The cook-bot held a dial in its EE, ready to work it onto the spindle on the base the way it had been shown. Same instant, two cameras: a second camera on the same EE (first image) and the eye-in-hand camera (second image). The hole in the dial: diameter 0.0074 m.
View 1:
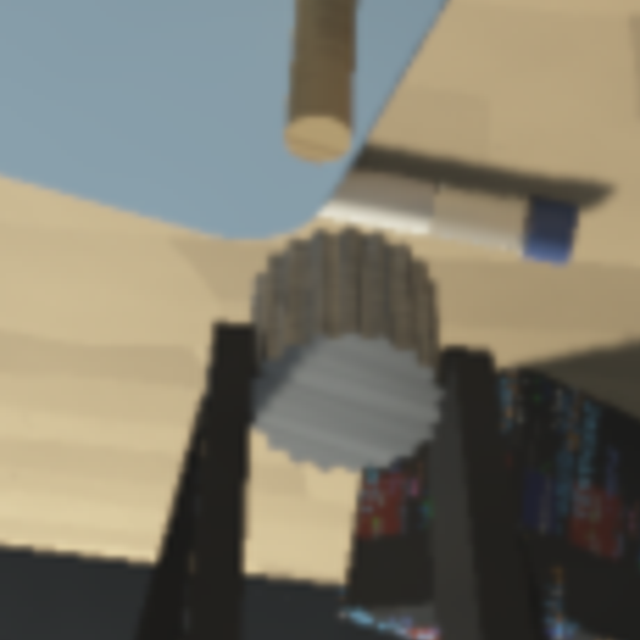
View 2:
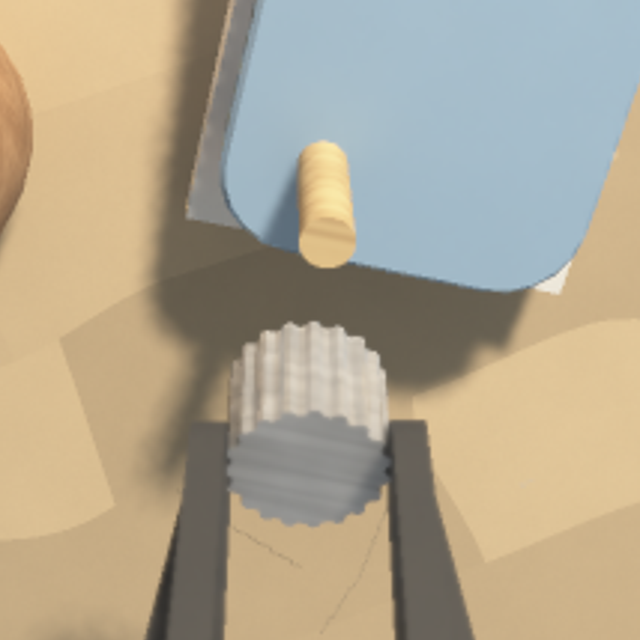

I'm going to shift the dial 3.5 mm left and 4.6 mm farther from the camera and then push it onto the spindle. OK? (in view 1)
Not yet. Swing the dial's tail end 9° farther from the camera, pivoting on its leading end. Then make that move, and slide it straight on.
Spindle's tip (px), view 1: (318, 139)
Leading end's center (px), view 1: (344, 297)
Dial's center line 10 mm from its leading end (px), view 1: (344, 372)
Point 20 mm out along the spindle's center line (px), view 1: (308, 286)
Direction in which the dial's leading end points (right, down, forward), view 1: [0.01, -0.62, 0.79]
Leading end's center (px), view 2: (307, 382)
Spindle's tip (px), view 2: (327, 242)
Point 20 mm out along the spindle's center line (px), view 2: (333, 322)
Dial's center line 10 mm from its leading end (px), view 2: (307, 444)
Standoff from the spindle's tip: 24.8 mm
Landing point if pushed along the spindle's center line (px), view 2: (304, 277)
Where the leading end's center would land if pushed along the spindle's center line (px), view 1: (352, 110)

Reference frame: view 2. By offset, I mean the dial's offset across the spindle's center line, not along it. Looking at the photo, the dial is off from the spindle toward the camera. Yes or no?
No

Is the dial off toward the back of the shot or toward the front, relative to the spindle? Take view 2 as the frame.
Toward the back
